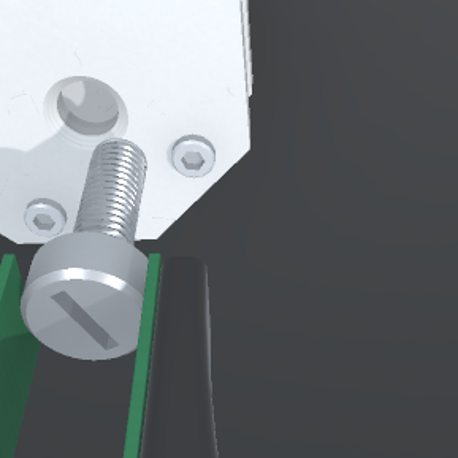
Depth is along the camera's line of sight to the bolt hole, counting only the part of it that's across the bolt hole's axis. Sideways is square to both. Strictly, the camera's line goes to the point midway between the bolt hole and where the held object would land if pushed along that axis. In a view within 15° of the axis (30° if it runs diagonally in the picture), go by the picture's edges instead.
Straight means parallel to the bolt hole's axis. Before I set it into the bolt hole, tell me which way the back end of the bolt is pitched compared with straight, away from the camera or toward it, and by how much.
Away from the camera by 2°
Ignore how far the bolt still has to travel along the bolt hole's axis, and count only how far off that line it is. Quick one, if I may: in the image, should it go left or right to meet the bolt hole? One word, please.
left
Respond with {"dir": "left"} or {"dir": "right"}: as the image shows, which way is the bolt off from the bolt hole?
{"dir": "right"}
